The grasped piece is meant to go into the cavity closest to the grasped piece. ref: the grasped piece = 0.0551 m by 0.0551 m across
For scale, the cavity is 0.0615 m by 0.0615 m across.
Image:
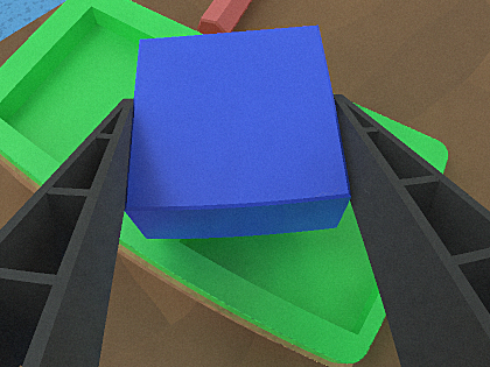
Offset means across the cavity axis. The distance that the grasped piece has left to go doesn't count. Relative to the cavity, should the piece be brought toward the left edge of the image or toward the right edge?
It should be brought toward the right edge.
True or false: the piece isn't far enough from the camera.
False
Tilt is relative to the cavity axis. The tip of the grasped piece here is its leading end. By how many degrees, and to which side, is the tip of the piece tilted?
4.0° to the right
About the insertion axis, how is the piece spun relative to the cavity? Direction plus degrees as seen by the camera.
CCW 32.6°
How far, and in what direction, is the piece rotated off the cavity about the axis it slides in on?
32.6 degrees counterclockwise
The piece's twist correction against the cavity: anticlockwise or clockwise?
The twist correction is clockwise.
